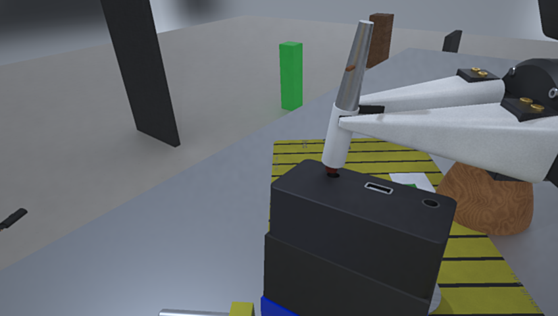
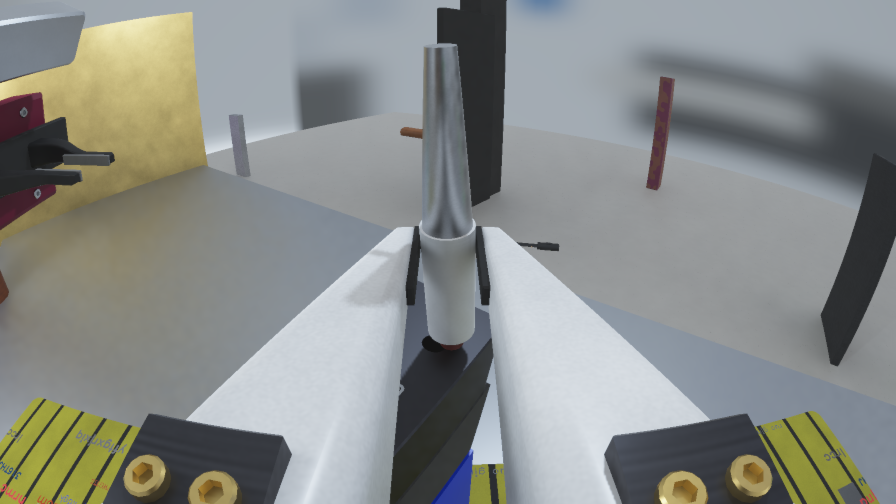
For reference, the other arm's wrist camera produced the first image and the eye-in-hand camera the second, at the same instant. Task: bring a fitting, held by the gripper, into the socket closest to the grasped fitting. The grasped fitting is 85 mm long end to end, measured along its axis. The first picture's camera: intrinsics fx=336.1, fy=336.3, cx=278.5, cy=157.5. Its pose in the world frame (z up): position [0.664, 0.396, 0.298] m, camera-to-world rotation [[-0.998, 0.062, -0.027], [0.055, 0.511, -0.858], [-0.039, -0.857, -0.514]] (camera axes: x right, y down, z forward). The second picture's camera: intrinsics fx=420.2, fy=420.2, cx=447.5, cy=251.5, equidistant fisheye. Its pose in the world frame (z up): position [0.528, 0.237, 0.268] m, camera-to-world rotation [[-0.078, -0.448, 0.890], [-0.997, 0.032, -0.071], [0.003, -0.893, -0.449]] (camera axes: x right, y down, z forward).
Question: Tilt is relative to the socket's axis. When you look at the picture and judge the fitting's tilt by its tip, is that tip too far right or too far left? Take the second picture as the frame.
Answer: The tip is too far right.
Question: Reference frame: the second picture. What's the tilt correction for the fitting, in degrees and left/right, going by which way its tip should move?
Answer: 8° left
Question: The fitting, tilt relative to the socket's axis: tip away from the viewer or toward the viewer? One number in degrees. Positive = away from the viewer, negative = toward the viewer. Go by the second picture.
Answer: 5
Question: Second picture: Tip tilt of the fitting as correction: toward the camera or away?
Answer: As correction, the tip should be tilted 5° toward the camera.
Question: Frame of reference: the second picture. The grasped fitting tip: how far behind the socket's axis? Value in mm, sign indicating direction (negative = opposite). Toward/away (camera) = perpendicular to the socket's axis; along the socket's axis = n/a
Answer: 1.3
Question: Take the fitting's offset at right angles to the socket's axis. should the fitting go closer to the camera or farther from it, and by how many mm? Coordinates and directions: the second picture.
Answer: closer to the camera, 1.3 mm
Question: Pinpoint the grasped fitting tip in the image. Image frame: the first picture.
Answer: [331, 169]
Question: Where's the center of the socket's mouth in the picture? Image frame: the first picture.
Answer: [333, 175]
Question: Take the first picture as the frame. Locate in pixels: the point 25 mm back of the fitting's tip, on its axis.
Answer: [339, 133]
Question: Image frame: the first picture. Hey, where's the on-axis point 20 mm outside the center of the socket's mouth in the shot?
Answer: [336, 143]
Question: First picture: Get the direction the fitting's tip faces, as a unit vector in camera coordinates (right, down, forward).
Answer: [-0.11, 0.83, 0.54]
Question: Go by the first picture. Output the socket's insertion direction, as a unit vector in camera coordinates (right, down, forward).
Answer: [-0.04, 0.91, 0.41]
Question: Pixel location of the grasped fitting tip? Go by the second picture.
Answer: [451, 341]
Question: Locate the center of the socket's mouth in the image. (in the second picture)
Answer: [434, 343]
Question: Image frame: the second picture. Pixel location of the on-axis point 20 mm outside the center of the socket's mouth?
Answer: [441, 291]
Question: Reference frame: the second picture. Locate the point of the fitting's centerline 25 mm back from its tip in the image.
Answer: [449, 278]
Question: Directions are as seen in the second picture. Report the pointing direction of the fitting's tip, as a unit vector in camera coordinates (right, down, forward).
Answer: [0.03, 0.82, 0.58]
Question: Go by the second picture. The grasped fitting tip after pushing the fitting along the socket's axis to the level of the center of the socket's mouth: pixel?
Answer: [451, 343]
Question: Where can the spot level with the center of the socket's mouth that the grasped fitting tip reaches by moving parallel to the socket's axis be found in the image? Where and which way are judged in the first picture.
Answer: [330, 170]
